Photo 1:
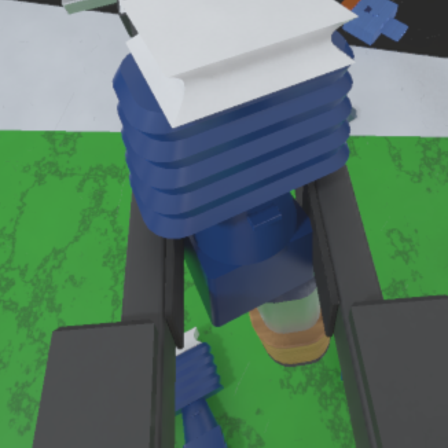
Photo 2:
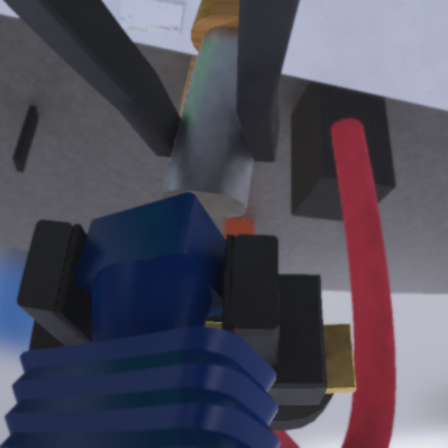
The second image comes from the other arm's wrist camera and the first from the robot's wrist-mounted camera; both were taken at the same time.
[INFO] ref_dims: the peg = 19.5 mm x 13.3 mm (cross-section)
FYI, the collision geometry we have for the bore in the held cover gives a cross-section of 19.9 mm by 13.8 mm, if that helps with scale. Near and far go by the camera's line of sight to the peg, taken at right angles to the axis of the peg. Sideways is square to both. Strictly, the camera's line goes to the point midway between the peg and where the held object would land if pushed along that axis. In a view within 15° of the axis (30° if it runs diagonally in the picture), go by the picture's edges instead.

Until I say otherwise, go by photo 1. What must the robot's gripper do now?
Swing the held cover's tail end 4.2° left and 22.8° down in the image, pivoting on its leading end. Roll it 20.7° clockwise, as seen from its tail end. Shift the held cover 8.1 mm right. Then slide it straight on.
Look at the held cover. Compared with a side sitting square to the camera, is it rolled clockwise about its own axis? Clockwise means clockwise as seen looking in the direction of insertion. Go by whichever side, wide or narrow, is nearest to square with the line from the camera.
no
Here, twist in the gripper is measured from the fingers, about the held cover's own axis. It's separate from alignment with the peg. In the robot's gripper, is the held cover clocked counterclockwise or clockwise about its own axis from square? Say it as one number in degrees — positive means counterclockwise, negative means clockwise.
+22.7
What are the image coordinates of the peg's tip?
[281, 270]
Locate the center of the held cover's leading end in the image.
[246, 264]
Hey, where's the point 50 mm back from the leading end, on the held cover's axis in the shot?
[236, 99]
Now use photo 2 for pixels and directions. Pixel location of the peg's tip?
[203, 204]
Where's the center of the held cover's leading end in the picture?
[161, 237]
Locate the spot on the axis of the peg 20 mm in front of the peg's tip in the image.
[190, 290]
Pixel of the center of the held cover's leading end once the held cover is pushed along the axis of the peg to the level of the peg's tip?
[169, 199]
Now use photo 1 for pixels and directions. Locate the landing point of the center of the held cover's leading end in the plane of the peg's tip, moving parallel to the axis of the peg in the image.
[250, 273]
